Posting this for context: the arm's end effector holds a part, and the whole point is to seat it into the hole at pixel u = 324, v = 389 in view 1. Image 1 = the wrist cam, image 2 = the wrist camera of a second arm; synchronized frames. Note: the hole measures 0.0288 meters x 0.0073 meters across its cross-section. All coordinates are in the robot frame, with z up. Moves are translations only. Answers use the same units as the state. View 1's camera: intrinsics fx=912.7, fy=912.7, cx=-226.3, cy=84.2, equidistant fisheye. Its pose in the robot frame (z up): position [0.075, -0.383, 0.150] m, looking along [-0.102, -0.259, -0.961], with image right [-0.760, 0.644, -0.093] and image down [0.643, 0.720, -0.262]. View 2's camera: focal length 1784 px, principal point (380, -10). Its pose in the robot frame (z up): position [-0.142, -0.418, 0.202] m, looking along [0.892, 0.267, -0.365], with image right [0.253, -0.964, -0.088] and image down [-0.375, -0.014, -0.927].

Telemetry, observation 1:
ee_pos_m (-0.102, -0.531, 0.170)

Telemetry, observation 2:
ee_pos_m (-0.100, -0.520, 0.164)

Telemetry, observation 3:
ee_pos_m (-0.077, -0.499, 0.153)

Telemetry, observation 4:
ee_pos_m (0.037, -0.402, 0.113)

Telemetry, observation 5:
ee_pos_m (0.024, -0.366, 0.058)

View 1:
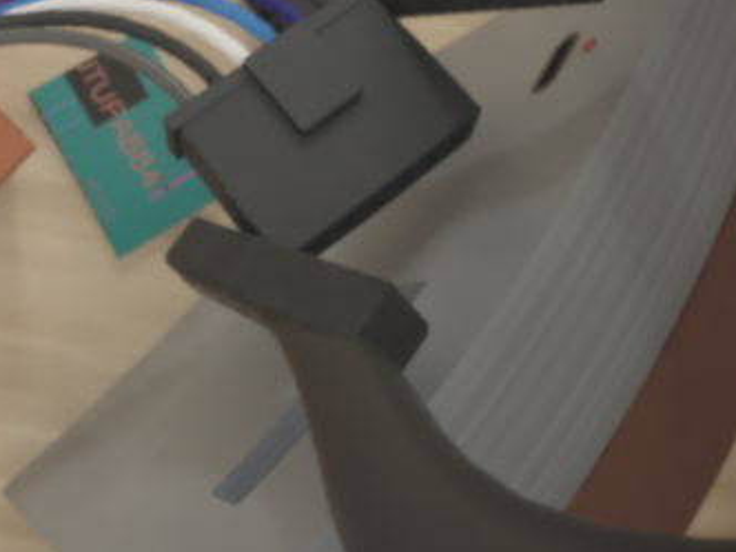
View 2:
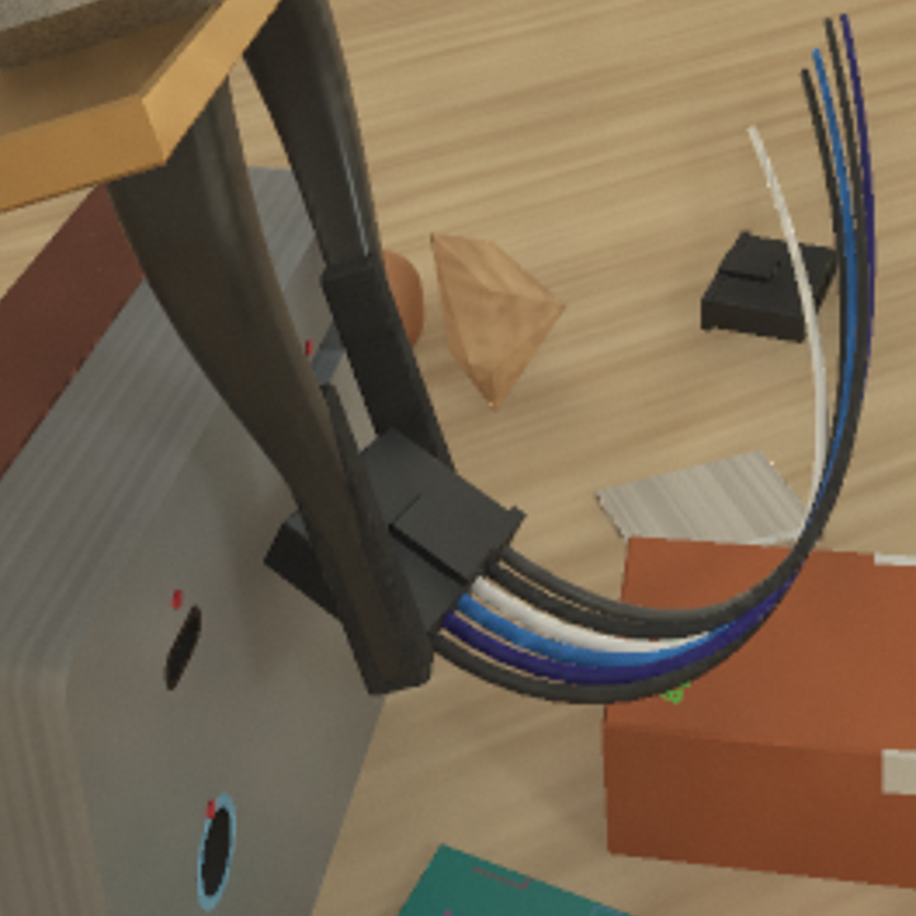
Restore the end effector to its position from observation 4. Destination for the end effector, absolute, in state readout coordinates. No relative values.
(0.037, -0.402, 0.113)
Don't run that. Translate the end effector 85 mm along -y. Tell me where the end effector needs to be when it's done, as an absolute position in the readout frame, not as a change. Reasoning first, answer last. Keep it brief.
Now at (0.024, -0.366, 0.058)
Move by (0.000, -0.085, 0.000)
x: 0.024 + 0.000 = 0.024
y: -0.366 - 0.085 = -0.451
z: 0.058 + 0.000 = 0.058
Answer: (0.024, -0.451, 0.058)
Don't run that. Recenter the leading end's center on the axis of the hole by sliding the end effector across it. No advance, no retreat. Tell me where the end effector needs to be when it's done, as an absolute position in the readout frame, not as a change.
(0.043, -0.366, 0.059)
